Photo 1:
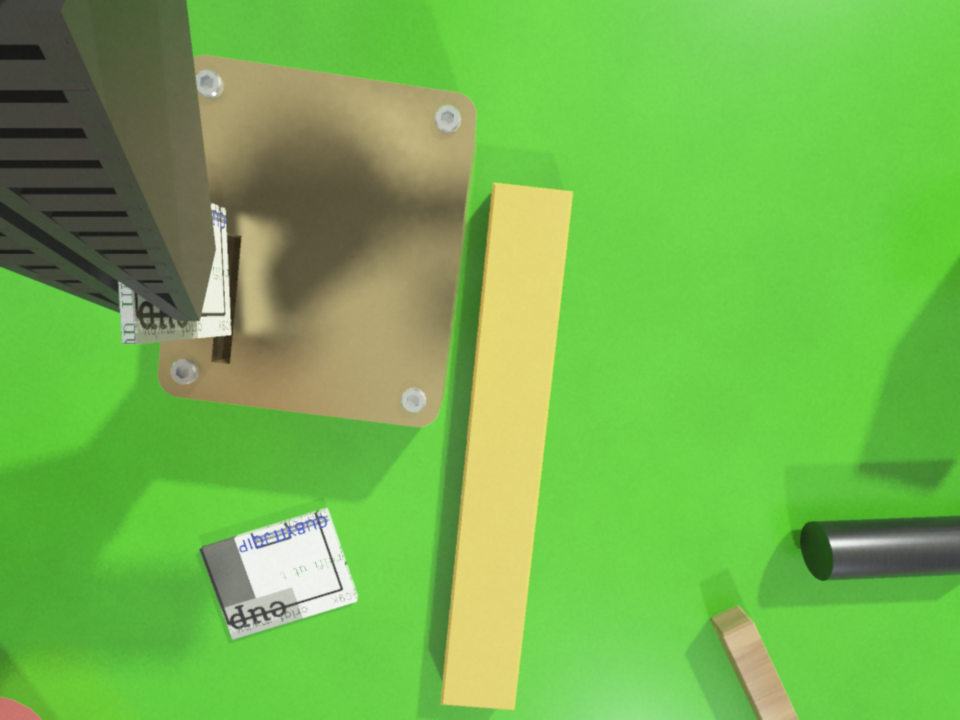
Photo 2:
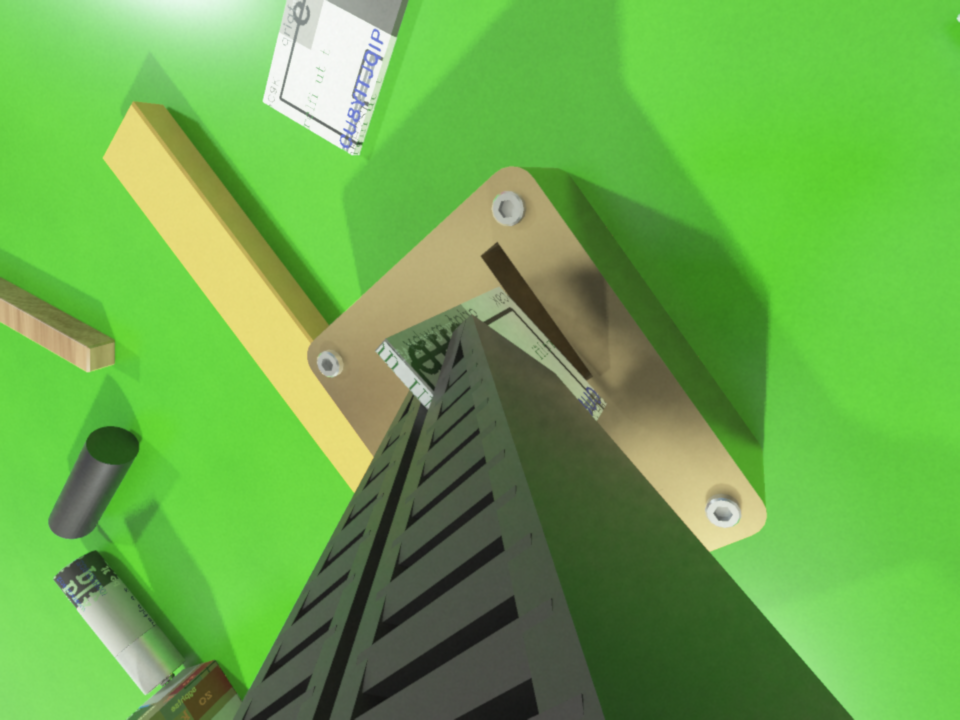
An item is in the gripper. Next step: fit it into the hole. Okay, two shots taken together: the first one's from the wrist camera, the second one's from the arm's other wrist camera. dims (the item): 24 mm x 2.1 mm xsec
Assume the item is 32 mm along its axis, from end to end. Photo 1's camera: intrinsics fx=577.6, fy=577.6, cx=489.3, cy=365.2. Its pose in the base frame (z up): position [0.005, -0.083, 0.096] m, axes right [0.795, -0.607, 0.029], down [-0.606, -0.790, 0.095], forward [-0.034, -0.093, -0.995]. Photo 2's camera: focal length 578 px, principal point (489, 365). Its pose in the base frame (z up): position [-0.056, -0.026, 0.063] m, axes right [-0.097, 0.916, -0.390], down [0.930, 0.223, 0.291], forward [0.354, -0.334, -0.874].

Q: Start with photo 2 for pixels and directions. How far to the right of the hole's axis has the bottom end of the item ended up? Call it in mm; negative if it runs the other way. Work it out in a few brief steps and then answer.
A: Leading end at (548, 348), hole at (536, 315)
Gap along the axis ≈ 3.1 mm
Pushed straight in, it lands at (554, 343)
Its miss has a component of 19.0 px right
Scale that way ≈ 6.14 px/mm
Offset = 19.0 / 6.14 = 3.1 mm
Answer: 3.1
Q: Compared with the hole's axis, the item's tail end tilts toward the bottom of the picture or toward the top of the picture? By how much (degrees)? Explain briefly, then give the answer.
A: Leading end at (548, 348)
10 mm back along its center line: (526, 367)
If it were straight, that would be at (526, 367)
The difference has a component of 0.0 px toward the bottom of the picture
At about 6.92 px/mm, that's 0.0 / 6.92 = 0.0 mm
Its tail end leans asin(0.0 / 10) = 0° that way
Answer: 0°
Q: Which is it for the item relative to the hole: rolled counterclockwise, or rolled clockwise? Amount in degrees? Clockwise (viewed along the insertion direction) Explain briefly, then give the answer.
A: Across its leading end, its midline runs from (495, 290) to (602, 407)
Matched to the hole, that would run from (502, 284) to (594, 412)
So it's rolled about 8° counterclockwise
Answer: 8° counterclockwise
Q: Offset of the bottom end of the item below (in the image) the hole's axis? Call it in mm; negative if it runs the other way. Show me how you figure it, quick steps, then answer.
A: Leading end at (548, 348), hole at (536, 315)
Gap along the axis ≈ 3.1 mm
Pushed straight in, it lands at (554, 343)
Its miss has a component of 25.6 px toward the bottom of the picture
Scale that way ≈ 6.19 px/mm
Offset = 25.6 / 6.19 = 4.1 mm
Answer: 4.1
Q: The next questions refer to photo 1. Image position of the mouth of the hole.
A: (226, 299)
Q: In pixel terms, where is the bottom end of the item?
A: (223, 272)
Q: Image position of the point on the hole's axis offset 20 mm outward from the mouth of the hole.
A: (174, 297)
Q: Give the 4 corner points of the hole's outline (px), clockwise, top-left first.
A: (222, 233), (241, 235), (230, 364), (211, 361)
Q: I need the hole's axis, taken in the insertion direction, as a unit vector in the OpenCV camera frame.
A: [-0.03, -0.09, 1.00]
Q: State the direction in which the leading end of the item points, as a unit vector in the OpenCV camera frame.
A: [-0.03, -0.09, 1.00]
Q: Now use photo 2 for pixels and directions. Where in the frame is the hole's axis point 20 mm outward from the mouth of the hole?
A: (485, 349)
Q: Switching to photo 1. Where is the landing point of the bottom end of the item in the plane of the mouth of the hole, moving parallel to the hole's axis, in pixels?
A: (229, 273)
